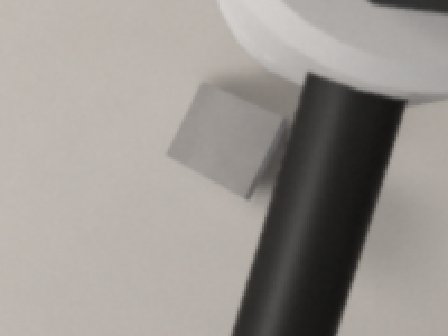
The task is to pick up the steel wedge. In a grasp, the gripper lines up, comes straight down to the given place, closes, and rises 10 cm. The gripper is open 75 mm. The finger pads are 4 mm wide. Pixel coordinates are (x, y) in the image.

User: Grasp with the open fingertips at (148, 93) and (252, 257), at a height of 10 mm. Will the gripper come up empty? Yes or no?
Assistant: Yes
